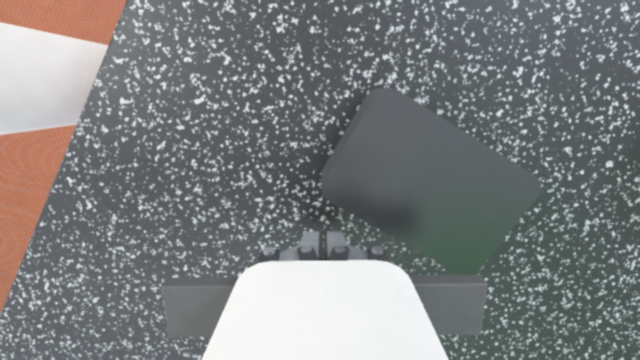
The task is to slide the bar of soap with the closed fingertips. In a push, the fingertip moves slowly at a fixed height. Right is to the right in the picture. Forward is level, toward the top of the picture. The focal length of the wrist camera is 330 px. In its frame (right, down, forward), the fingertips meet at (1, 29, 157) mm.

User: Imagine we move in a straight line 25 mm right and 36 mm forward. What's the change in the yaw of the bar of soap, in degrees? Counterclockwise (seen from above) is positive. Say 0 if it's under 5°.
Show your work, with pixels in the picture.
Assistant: The push goes from (323, 240) to (378, 166).
In the picture, it goes mostly up.
The center of mass is at (422, 181).
The push's line passes left of the center of mass.
Pushing up, left of the center of mass, turns it clockwise.
Answer: -26

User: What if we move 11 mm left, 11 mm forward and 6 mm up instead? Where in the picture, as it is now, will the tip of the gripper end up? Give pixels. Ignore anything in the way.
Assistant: (299, 223)
